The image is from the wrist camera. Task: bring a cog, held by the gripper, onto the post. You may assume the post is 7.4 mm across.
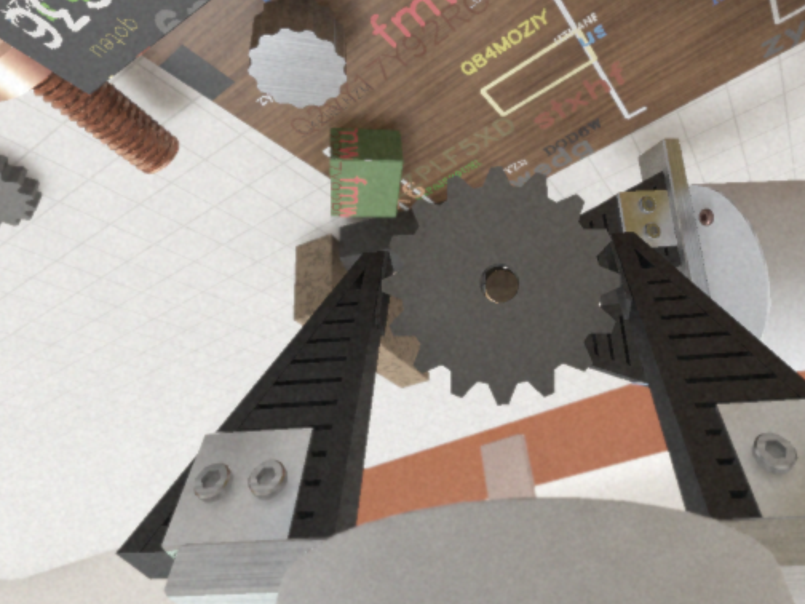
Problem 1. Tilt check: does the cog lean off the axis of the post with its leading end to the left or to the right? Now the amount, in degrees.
right, 2°

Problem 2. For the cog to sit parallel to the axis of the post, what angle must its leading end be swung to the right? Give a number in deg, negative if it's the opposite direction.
-2

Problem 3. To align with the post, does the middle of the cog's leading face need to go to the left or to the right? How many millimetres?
right, 0.7 mm

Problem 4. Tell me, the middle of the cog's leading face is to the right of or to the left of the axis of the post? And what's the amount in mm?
left, 0.7 mm

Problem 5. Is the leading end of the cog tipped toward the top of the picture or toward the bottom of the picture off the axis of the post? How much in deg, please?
up, 5°

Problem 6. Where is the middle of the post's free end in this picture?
(502, 286)

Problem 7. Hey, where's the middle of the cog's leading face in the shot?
(499, 284)

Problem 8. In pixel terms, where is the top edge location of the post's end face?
(501, 270)

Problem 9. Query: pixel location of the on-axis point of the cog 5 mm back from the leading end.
(499, 283)

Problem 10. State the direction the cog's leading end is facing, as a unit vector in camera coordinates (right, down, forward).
[0.07, 0.11, 0.99]

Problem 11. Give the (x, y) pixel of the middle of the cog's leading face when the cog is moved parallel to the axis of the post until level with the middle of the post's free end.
(499, 287)

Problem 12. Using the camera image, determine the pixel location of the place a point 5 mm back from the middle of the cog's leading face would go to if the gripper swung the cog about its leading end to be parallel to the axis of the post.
(500, 281)
